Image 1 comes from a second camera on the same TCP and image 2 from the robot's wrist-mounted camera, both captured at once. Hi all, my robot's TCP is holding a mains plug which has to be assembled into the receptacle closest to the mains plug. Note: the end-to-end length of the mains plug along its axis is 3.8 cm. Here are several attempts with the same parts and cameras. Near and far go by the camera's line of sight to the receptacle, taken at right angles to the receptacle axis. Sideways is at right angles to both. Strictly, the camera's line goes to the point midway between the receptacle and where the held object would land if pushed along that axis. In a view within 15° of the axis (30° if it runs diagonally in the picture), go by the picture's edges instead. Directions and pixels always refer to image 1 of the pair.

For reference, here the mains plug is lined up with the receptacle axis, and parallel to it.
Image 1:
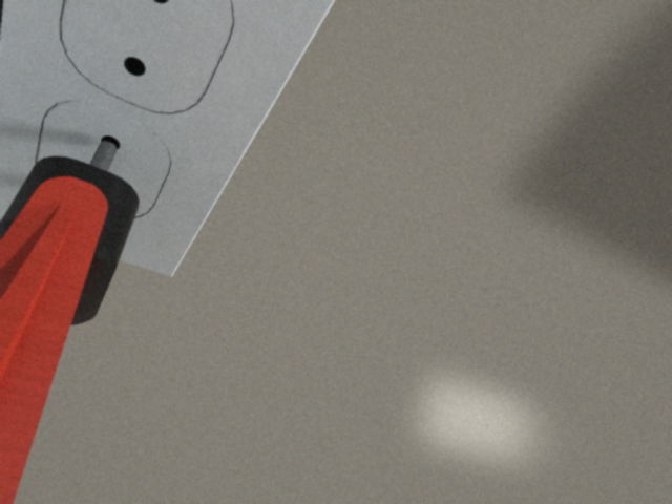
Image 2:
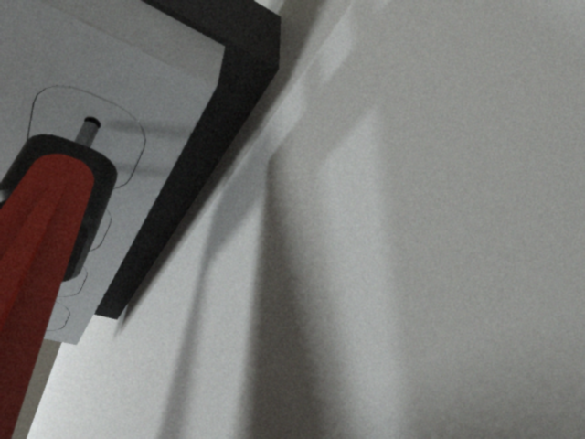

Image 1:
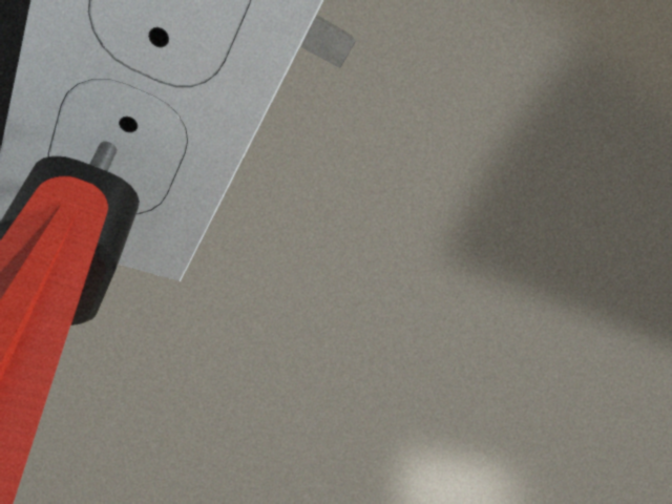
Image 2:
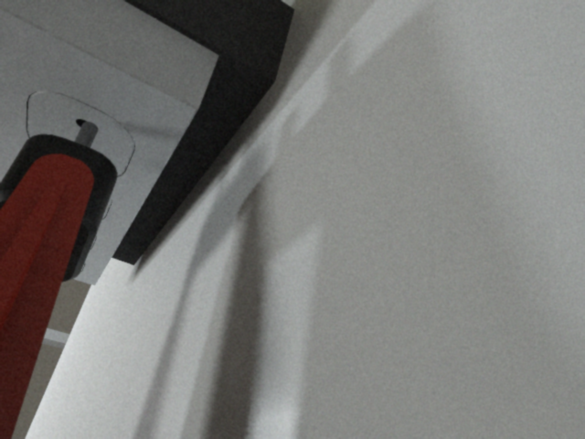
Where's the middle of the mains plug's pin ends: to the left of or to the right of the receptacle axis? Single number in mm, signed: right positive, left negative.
-2.5

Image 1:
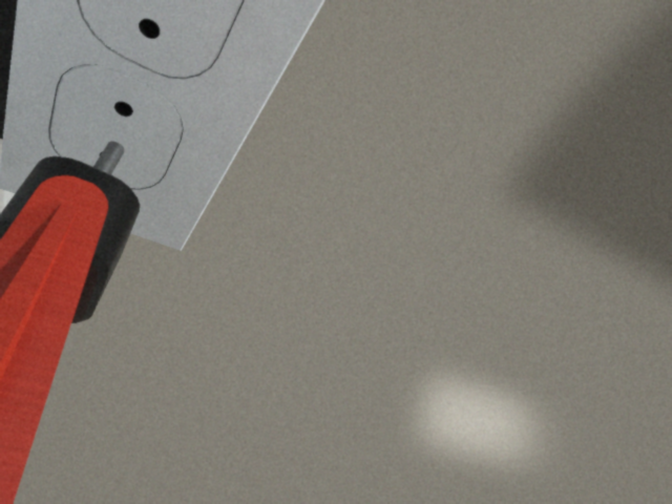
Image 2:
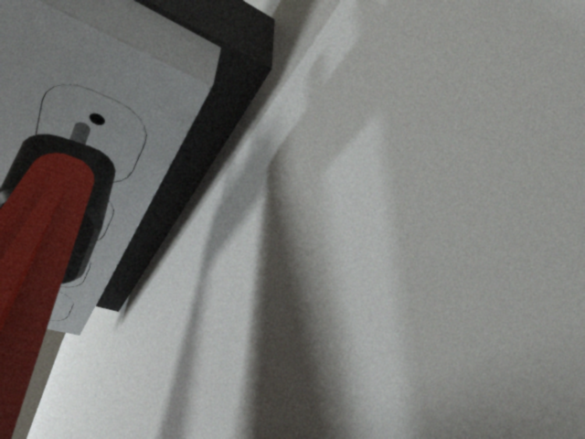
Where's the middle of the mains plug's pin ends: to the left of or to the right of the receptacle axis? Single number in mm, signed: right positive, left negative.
2.4

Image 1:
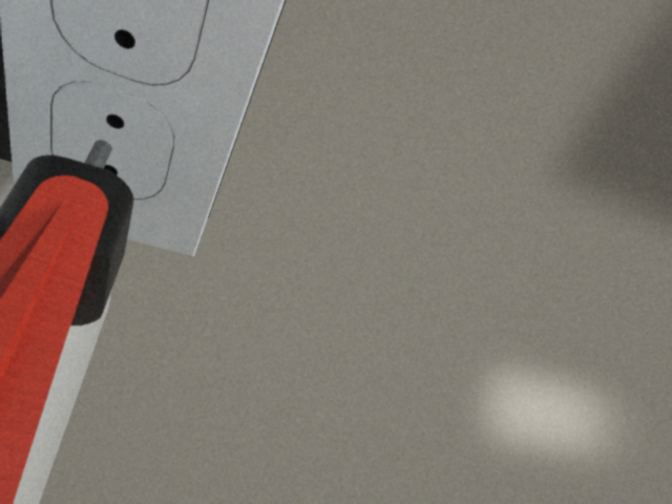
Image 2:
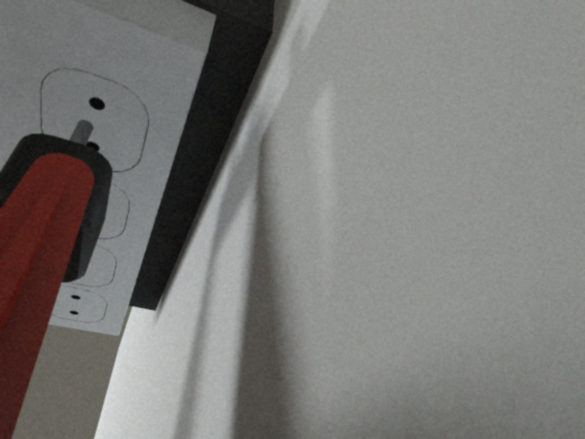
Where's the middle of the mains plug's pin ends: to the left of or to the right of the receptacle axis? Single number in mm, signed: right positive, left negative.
0.1

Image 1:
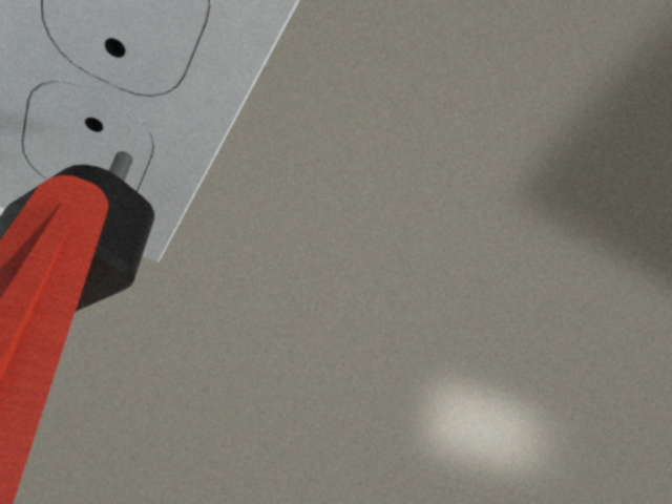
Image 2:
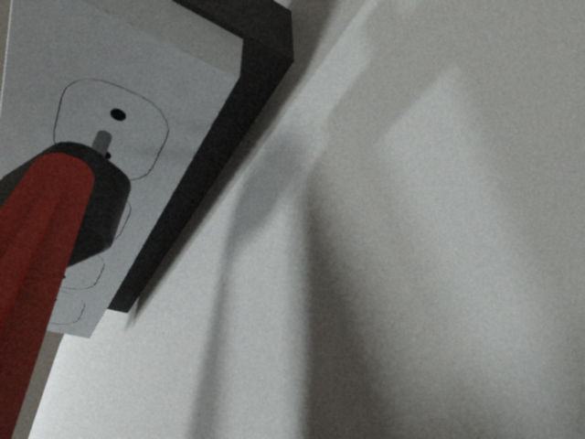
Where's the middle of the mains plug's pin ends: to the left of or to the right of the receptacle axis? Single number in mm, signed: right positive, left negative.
5.5
